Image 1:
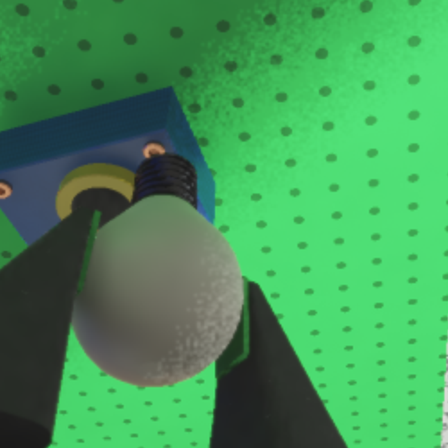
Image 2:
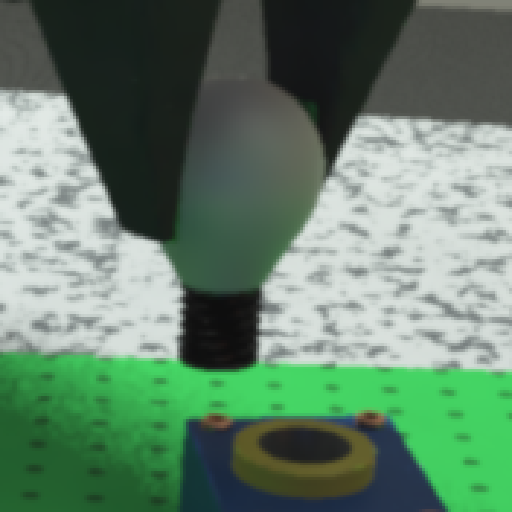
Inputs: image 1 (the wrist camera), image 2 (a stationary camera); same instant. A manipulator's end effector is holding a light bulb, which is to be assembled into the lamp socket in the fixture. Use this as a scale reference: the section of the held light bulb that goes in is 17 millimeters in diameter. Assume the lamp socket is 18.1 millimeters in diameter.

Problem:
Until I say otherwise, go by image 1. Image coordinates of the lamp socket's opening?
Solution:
[102, 209]
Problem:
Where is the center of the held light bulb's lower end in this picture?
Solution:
[166, 175]
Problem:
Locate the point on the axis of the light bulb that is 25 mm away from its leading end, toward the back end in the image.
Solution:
[161, 245]
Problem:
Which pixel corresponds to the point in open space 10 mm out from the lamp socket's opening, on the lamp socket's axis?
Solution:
[96, 235]
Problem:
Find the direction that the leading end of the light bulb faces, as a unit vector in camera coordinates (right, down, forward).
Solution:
[-0.07, -0.55, 0.83]
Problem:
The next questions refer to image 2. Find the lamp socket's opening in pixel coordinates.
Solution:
[304, 444]
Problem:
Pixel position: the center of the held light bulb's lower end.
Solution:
[218, 360]
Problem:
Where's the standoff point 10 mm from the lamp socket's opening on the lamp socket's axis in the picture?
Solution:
[309, 397]
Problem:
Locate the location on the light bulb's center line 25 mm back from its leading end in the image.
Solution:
[224, 240]
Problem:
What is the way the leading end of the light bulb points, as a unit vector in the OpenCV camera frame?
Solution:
[0.02, 0.91, 0.42]
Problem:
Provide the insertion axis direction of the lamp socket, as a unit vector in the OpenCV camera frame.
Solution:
[0.00, 0.89, 0.46]
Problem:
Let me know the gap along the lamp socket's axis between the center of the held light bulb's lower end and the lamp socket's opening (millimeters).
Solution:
7.6 mm
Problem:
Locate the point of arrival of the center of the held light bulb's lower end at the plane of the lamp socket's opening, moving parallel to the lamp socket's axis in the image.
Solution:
[215, 395]
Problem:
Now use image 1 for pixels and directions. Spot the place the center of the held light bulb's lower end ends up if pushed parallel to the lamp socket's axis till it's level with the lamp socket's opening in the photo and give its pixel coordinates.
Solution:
[169, 157]
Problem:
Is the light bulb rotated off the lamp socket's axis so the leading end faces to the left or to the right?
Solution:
Left
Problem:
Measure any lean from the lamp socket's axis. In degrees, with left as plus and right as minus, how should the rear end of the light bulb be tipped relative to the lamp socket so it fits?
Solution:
+2°
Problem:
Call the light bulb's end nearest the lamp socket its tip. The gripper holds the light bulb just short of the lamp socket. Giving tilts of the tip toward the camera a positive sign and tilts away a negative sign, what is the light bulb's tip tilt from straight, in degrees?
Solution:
-2°
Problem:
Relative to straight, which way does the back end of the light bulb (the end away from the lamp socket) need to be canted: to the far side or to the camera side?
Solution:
Far side
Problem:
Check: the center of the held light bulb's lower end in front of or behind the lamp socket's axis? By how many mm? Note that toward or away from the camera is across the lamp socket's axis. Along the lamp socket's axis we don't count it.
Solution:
In front, 24.4 mm
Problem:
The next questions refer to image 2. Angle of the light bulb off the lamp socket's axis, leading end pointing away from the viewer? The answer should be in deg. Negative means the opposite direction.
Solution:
-2
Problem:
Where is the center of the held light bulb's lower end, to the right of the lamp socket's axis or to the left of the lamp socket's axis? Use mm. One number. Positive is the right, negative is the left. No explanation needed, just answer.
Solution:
-18.3
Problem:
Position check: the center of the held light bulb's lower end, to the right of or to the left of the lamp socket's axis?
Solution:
Left
